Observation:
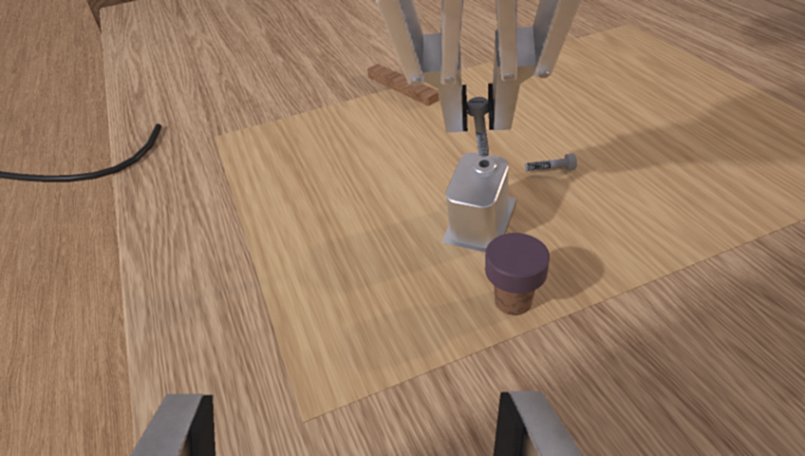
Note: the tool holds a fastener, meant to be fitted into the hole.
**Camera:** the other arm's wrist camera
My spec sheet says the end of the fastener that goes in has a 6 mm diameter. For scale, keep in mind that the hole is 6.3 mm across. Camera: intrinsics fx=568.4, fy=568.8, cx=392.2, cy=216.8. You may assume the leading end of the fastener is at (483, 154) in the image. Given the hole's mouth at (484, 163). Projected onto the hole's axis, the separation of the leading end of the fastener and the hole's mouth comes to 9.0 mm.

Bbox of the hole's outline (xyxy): [478, 159, 489, 167]
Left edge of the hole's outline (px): (478, 164)
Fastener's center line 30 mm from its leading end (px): (478, 108)
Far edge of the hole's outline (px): (484, 159)
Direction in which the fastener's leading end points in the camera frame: [0.21, 0.73, 0.65]
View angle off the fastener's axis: 53.7°
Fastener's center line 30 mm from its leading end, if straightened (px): (482, 112)
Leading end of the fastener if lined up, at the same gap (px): (483, 152)

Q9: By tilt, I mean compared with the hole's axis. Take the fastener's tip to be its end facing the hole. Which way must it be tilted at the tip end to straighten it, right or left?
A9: left

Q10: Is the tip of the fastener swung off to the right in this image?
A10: Yes.

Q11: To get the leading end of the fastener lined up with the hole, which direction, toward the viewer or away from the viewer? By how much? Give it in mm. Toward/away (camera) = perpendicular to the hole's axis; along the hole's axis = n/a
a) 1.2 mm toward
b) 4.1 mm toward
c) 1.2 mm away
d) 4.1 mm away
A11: c

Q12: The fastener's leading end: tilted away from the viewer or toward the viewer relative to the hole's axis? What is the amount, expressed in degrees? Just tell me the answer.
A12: Toward, 8.6°

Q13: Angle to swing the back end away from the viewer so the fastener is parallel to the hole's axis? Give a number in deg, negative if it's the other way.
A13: -8.6
